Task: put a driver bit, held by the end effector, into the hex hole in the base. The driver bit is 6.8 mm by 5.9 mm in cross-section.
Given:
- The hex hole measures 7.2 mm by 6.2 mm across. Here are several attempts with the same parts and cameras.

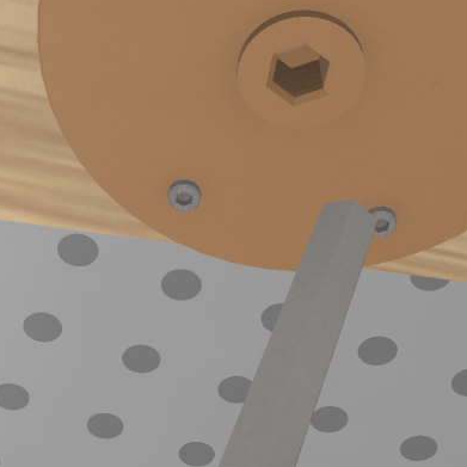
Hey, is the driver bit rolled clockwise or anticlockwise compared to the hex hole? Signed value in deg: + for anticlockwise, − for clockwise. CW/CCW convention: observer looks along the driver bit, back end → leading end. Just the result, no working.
1
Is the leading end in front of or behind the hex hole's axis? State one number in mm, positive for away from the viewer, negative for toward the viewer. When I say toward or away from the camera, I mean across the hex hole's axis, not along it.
7.0
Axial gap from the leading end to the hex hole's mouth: 20.8 mm

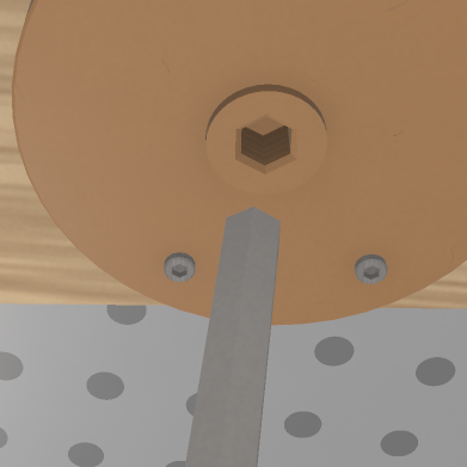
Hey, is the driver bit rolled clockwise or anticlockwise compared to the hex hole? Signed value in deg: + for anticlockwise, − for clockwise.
0
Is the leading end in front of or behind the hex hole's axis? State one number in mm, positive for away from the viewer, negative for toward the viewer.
-1.4
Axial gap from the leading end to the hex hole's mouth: 19.9 mm

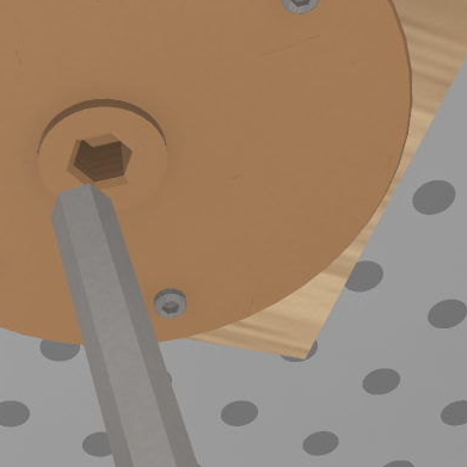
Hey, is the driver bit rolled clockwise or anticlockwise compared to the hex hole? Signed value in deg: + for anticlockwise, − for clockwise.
0
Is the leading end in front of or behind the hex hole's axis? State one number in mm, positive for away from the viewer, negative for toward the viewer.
-2.0
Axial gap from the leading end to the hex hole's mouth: 10.8 mm
